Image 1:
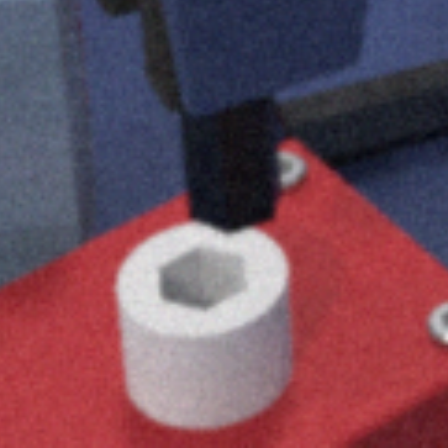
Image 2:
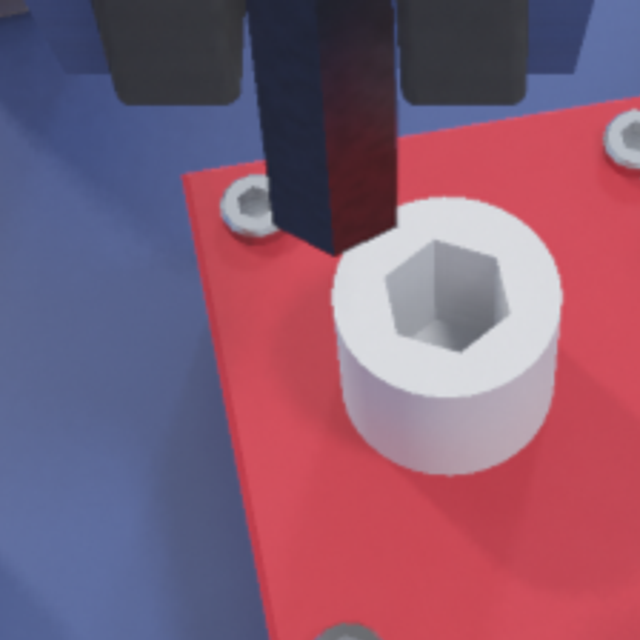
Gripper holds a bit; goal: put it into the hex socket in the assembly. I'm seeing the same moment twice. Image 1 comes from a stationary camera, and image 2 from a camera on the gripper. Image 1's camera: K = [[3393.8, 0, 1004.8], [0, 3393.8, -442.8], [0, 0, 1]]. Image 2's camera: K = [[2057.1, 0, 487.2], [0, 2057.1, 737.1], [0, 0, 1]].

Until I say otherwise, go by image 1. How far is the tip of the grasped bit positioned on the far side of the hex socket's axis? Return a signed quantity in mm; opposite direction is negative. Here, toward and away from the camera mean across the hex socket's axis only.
-6

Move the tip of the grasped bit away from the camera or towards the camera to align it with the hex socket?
Away

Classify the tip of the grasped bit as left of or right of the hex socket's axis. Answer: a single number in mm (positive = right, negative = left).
4

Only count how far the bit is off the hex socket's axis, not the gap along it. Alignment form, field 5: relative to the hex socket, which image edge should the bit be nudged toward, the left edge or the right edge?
Left edge

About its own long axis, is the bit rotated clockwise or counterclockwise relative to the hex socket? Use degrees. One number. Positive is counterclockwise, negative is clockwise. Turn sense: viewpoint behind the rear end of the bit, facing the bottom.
-12

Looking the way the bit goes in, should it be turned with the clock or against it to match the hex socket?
Against it

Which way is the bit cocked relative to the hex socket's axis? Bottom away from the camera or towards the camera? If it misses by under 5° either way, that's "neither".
neither

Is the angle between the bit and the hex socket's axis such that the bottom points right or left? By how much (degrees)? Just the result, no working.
0°
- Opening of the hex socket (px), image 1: (202, 277)
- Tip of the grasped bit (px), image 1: (236, 207)
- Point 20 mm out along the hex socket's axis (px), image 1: (189, 124)
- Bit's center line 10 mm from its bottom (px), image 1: (229, 127)
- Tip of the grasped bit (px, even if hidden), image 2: (336, 200)
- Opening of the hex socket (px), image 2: (447, 295)
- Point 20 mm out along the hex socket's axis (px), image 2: (445, 129)
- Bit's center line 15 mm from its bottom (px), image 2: (326, 55)
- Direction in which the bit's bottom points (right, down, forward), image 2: [-0.03, 0.33, 0.94]
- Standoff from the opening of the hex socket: 14 mm
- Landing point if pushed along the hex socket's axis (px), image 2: (347, 312)
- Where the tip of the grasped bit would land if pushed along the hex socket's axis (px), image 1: (244, 316)

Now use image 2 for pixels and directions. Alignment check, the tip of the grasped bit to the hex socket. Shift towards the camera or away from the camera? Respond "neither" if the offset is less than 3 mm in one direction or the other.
neither

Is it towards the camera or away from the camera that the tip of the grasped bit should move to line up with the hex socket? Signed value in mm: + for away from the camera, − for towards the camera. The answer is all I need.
1
